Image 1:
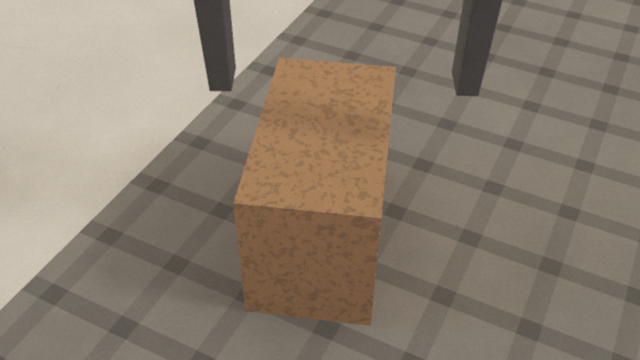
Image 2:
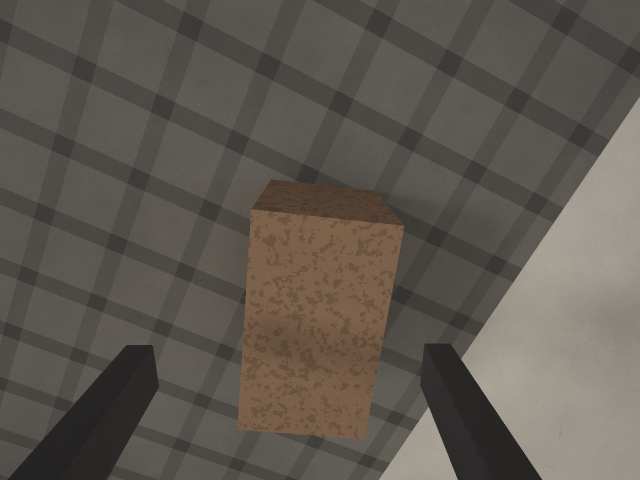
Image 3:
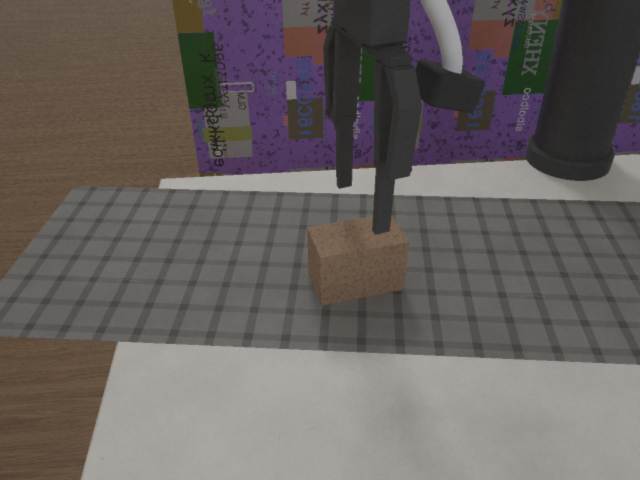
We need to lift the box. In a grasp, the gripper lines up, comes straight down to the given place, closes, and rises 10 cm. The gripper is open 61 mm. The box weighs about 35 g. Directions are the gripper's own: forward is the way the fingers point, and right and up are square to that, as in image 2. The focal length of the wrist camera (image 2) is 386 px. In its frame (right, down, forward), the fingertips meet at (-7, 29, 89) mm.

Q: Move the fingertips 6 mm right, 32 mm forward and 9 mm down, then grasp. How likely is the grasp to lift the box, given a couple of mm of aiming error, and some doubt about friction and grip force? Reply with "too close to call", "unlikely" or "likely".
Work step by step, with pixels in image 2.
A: Open fingertips: (219, 328) and (412, 327)
Their height above the table: 38 mm
Way in: clear.
The fingers overlap it by 11 mm from their tips.
Width at the pads: 40 mm
Once gripped, the pads press on it about 5° from head-on.
Weight: about 35 g
Center of mass: (313, 298), 4 mm horizontally from the middle of where it's gripped
The pads can hold that.
Answer: likely
